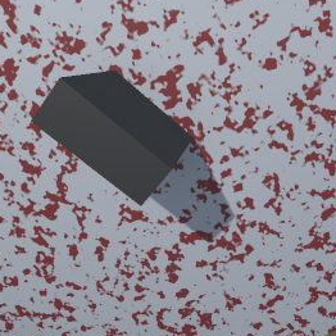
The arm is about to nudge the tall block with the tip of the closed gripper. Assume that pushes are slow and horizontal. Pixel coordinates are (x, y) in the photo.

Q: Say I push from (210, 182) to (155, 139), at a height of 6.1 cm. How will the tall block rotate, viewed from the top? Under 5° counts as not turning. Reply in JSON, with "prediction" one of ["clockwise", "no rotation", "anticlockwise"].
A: {"prediction": "anticlockwise"}
